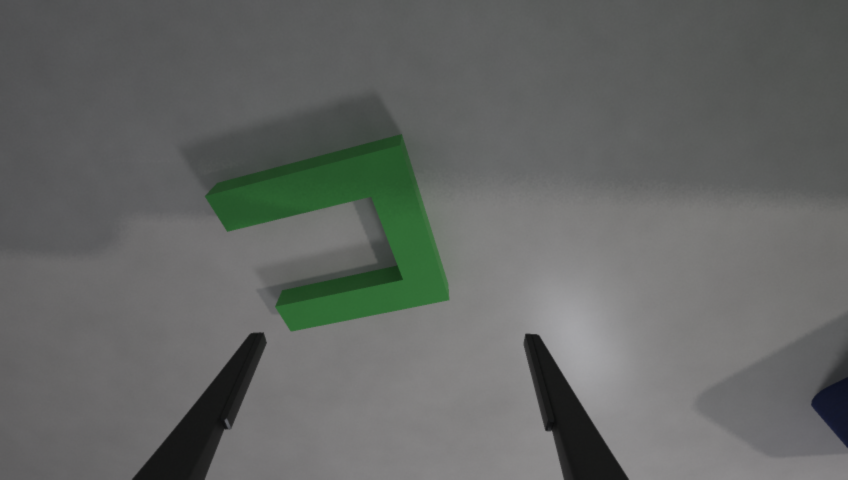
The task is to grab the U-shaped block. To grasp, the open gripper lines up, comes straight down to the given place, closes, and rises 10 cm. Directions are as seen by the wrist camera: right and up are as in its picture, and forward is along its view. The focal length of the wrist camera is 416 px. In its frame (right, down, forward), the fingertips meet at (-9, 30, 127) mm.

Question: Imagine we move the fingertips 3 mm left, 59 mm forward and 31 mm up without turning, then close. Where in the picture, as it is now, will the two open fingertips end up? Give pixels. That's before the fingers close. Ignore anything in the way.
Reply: (308, 236) and (484, 237)

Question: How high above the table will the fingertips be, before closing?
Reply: 7 mm

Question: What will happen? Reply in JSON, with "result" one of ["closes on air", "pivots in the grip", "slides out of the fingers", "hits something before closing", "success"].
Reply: {"result": "success"}
